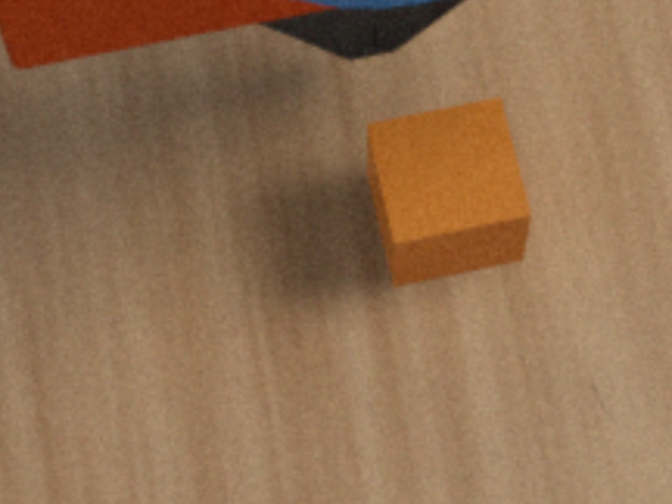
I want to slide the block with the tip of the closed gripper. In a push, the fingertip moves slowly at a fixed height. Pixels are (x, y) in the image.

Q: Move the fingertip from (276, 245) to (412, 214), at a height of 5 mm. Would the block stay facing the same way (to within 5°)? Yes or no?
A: Yes
